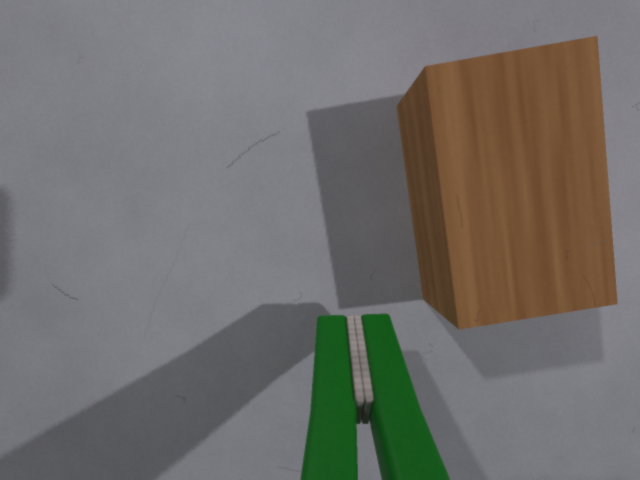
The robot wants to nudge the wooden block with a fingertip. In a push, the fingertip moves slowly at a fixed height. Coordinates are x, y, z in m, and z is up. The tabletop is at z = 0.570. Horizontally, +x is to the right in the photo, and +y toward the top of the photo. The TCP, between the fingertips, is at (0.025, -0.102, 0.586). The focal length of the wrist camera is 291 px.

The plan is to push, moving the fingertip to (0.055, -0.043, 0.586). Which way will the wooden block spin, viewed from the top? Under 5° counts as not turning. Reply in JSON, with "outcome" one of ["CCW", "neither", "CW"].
{"outcome": "CW"}

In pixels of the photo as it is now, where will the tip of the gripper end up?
(444, 154)

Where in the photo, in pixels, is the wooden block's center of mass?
(493, 193)

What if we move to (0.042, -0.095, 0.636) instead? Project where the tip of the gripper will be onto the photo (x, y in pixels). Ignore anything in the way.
(476, 401)

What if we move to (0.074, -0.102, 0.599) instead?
(517, 344)
